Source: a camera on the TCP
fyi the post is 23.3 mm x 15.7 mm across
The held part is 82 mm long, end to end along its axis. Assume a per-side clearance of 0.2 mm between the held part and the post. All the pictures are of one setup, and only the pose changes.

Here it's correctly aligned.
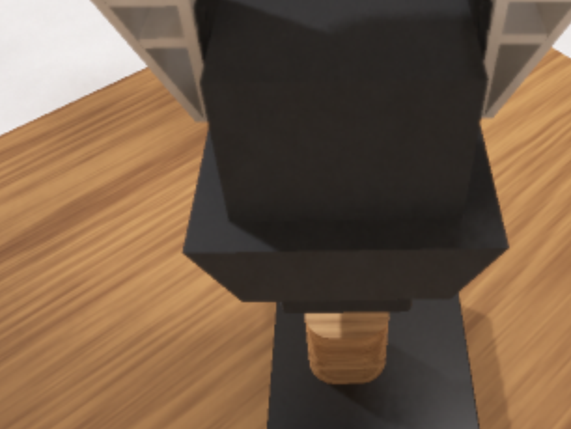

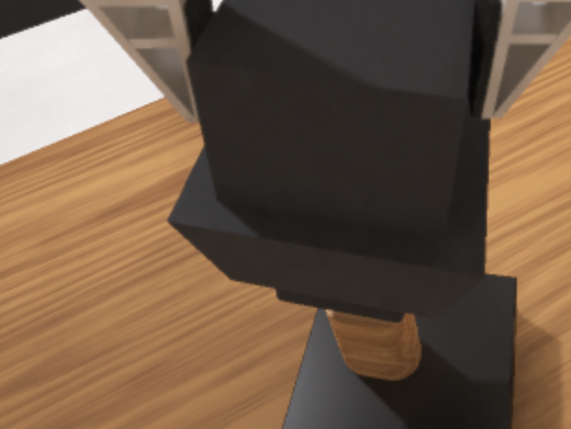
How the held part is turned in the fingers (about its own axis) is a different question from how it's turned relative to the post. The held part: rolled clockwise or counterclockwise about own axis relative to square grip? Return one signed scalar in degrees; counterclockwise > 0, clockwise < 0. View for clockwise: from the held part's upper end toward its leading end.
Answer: -12
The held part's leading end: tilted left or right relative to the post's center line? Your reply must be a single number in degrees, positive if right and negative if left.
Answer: -9
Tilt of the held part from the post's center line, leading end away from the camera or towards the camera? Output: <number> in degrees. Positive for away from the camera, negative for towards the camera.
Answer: 5
